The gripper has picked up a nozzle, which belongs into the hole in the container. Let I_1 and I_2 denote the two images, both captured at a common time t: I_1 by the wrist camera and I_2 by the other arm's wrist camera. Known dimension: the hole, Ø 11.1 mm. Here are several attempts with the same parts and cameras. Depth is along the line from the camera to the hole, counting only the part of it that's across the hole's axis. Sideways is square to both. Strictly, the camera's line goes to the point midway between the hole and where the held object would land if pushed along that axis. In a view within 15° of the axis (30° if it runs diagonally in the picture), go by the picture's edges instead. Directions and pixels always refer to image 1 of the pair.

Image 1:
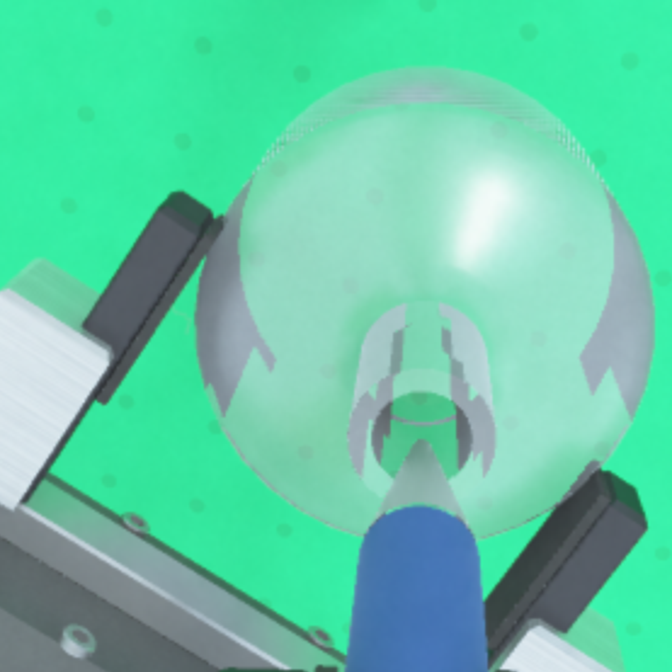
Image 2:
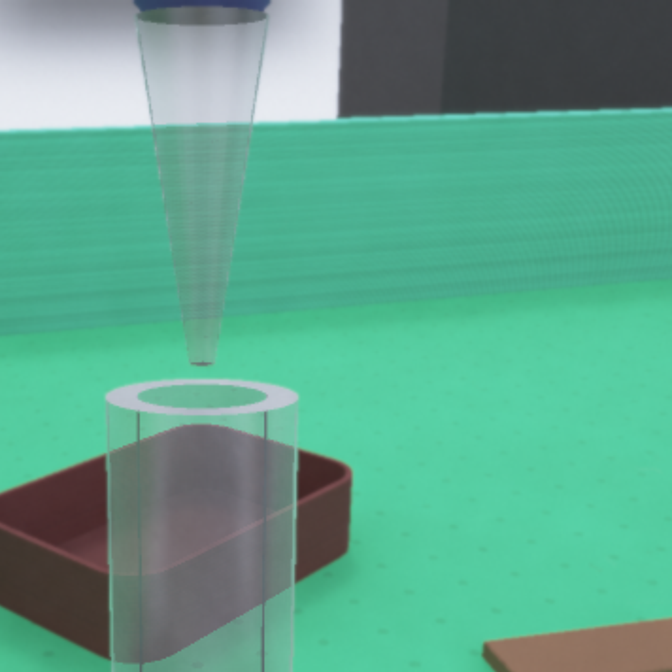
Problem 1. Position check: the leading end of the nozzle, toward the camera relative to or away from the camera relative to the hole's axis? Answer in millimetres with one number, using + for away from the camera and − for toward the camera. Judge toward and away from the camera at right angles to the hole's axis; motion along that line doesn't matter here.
0.0
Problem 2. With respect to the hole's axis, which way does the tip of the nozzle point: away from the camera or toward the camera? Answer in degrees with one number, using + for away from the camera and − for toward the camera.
0
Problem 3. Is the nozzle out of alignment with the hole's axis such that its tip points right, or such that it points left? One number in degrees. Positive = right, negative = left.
0
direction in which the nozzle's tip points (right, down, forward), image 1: [0.02, -0.25, 0.97]

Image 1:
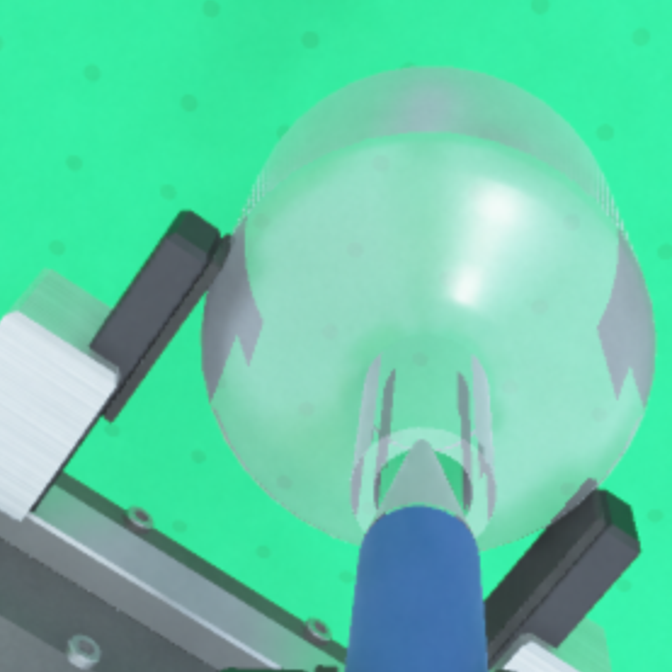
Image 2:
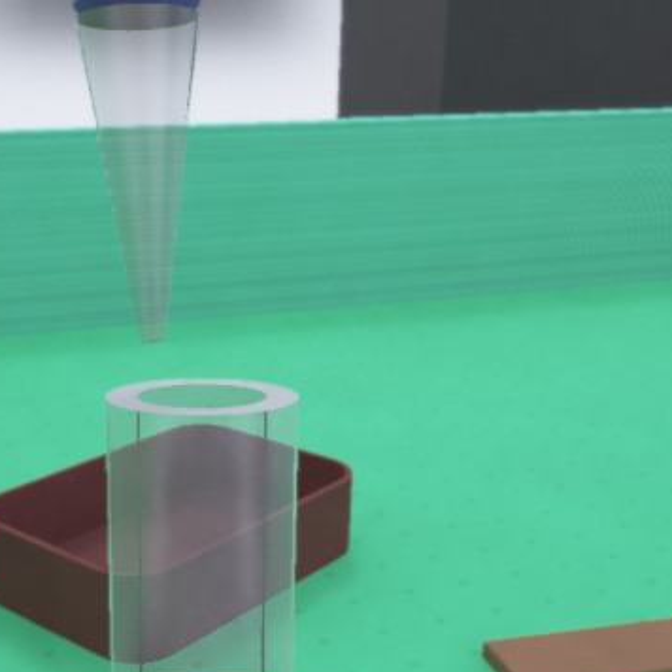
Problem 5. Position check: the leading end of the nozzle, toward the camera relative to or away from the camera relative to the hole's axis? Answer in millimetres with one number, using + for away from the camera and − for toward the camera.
-7.4
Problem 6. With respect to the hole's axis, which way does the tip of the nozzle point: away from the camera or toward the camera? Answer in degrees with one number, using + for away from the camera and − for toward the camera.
5
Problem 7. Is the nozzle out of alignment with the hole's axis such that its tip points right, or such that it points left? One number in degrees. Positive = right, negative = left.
0
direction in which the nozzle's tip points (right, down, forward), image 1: [0.02, -0.25, 0.97]

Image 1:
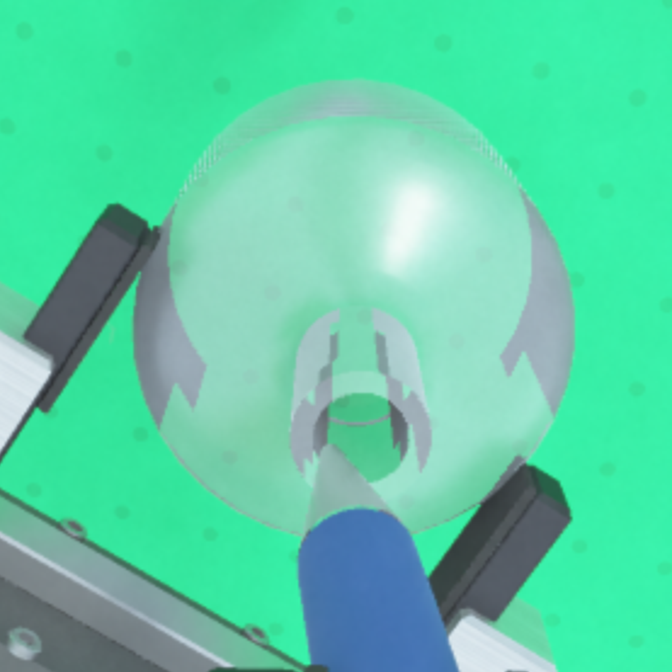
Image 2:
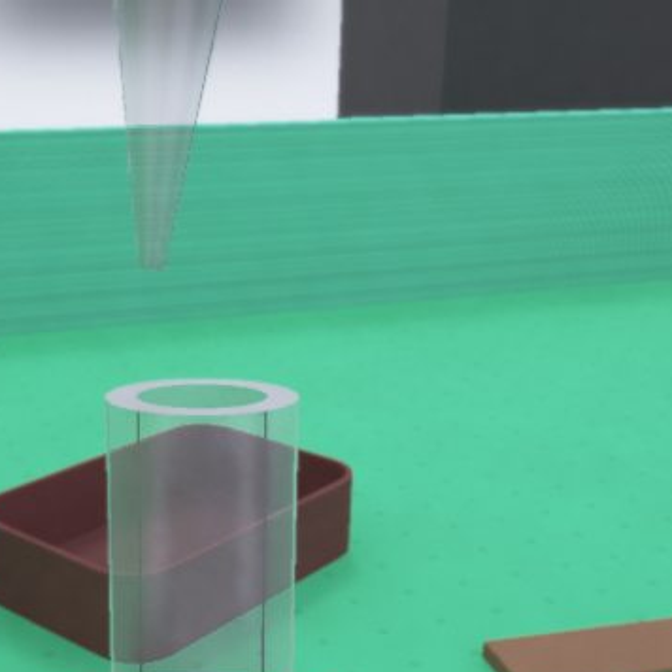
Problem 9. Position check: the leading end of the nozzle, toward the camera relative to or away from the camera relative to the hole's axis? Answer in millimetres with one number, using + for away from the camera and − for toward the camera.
-2.3
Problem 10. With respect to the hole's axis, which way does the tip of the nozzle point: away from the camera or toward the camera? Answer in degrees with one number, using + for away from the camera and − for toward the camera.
0
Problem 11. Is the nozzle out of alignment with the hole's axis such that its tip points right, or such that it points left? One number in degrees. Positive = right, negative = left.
-5
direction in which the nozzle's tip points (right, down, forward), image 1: [-0.14, -0.24, 0.96]

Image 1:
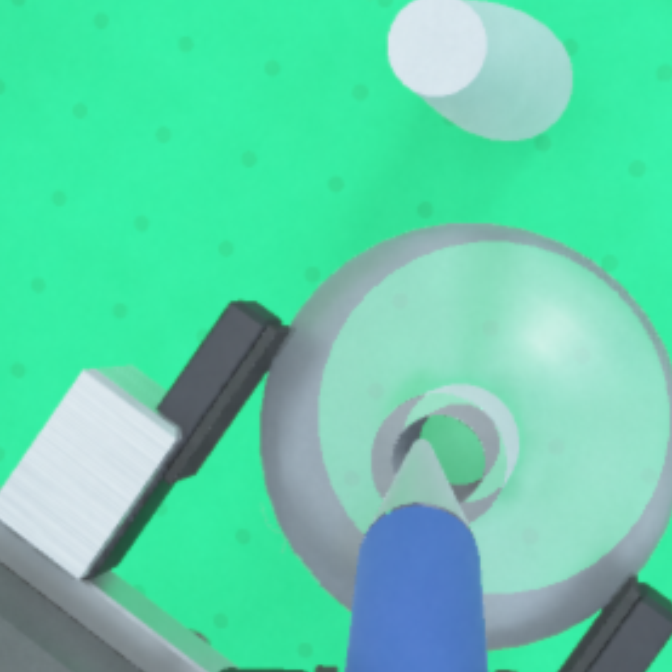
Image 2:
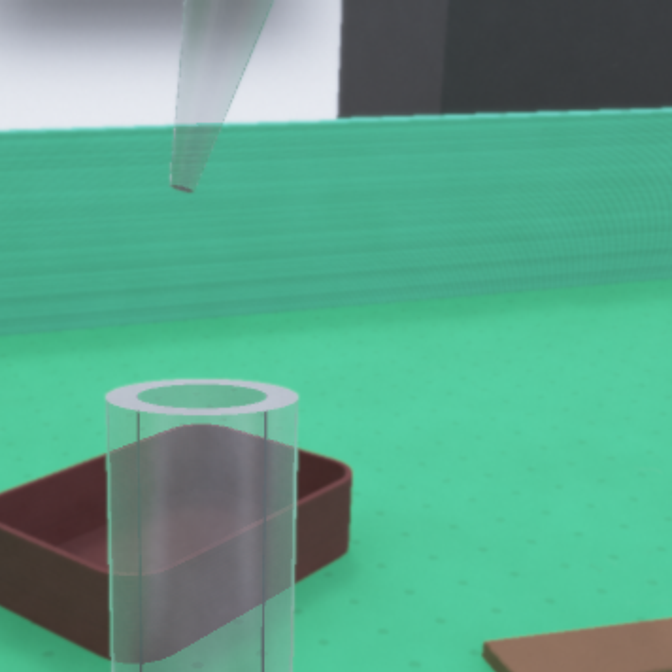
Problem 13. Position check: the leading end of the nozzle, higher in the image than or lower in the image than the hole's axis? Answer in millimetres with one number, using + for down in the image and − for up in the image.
-2.9
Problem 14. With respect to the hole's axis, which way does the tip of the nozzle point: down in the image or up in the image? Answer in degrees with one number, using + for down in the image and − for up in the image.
-16
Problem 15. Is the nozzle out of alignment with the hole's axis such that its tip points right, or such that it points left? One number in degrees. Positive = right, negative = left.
-6
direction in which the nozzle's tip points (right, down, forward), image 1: [0.02, -0.25, 0.97]

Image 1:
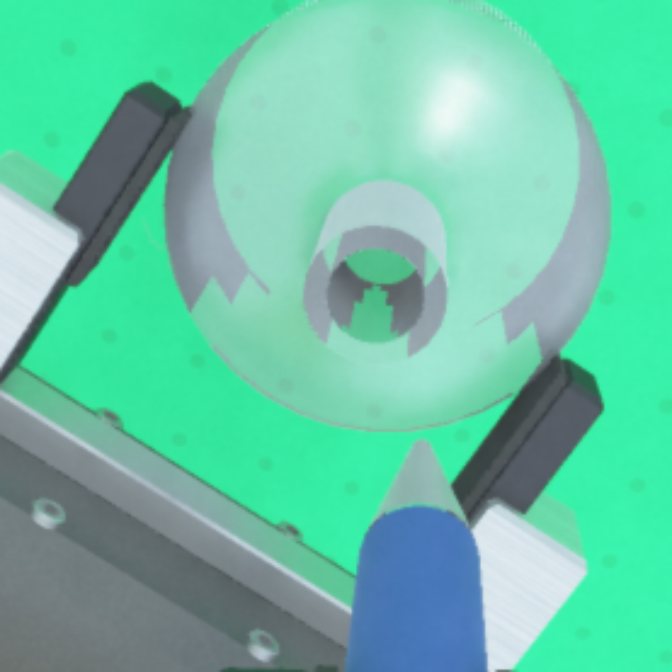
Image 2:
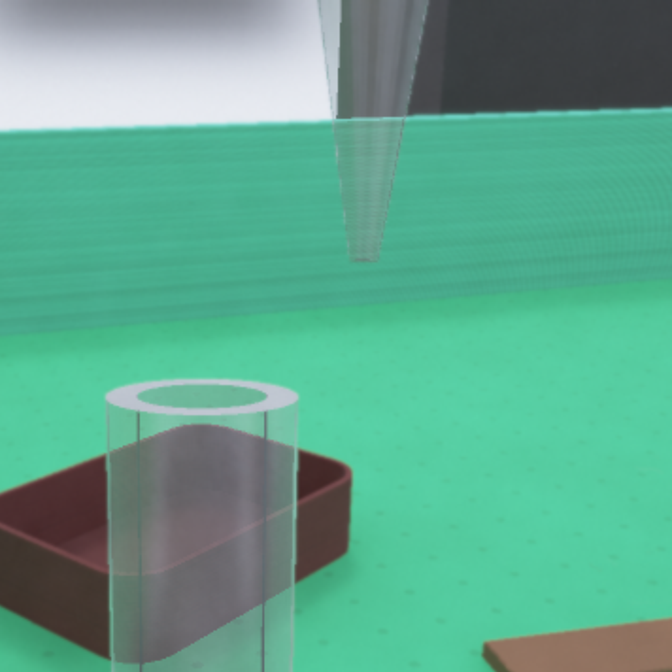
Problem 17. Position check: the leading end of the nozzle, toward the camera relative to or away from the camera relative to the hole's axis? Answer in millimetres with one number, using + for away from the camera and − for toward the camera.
13.3
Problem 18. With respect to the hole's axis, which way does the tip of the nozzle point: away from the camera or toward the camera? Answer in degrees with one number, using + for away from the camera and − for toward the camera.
0
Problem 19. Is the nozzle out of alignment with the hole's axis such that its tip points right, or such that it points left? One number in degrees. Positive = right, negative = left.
0
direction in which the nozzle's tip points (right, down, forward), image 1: [0.02, -0.25, 0.97]

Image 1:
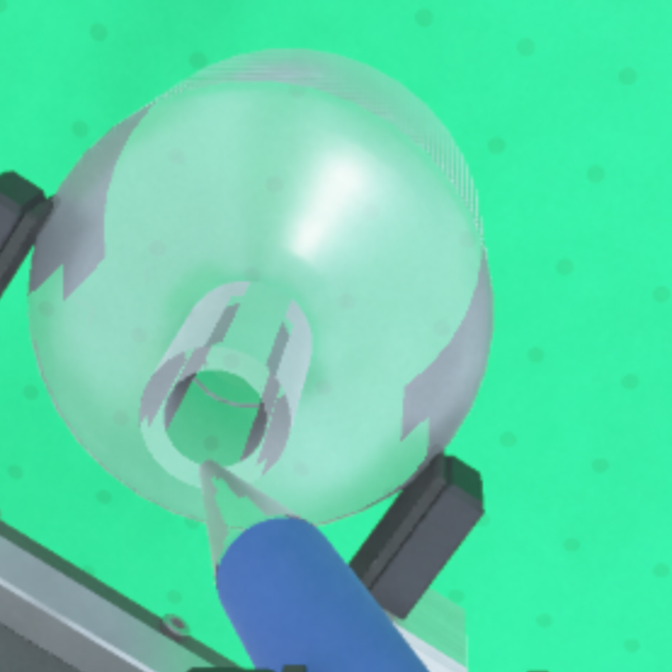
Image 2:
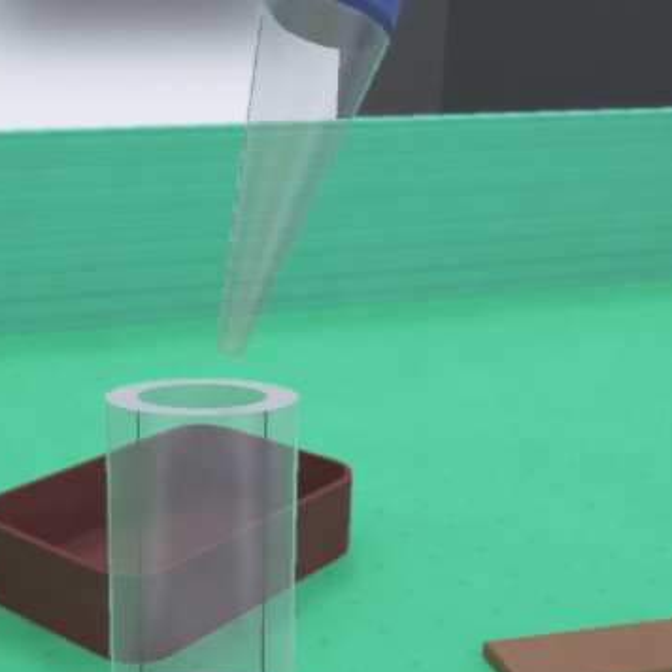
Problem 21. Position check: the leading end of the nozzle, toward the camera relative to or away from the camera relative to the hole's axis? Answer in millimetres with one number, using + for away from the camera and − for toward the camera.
3.9
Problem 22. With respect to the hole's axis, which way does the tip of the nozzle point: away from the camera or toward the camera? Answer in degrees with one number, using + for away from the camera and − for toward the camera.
10
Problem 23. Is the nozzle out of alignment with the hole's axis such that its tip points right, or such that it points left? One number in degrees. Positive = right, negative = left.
-18
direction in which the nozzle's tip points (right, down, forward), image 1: [-0.34, -0.21, 0.92]
